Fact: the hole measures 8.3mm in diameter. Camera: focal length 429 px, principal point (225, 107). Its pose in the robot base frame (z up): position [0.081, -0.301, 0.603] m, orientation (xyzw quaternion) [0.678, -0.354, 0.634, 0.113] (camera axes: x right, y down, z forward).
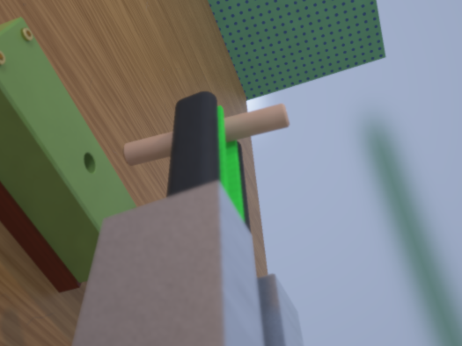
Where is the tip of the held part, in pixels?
(127, 155)
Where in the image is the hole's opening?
(90, 162)
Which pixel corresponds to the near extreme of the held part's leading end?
(123, 156)
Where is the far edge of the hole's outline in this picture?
(95, 161)
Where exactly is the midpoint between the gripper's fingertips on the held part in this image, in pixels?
(209, 126)
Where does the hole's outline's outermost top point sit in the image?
(87, 152)
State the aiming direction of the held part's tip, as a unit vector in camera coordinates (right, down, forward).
[-0.96, 0.25, 0.15]
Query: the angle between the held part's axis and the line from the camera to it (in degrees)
68 degrees
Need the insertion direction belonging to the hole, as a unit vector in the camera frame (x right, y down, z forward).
[-0.94, 0.30, 0.17]
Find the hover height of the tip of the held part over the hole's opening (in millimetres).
24.7 mm
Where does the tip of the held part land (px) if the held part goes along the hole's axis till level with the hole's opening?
(61, 175)
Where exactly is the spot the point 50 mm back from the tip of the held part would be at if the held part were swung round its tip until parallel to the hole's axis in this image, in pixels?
(271, 111)
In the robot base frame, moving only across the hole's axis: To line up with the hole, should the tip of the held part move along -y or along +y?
-y
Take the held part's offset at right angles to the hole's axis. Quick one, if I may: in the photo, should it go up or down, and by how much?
Up, 1.2 mm
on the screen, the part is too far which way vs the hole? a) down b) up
a
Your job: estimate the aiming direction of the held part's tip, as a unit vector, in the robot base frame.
[0.01, 0.05, -1.00]
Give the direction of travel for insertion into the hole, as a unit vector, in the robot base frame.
[0.00, 0.00, -1.00]
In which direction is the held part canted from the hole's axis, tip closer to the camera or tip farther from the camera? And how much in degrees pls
closer, 1 degree
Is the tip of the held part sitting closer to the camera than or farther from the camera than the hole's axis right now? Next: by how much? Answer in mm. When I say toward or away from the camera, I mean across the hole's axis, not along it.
closer, 20.8 mm
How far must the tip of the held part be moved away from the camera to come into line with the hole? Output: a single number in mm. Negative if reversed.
+20.8
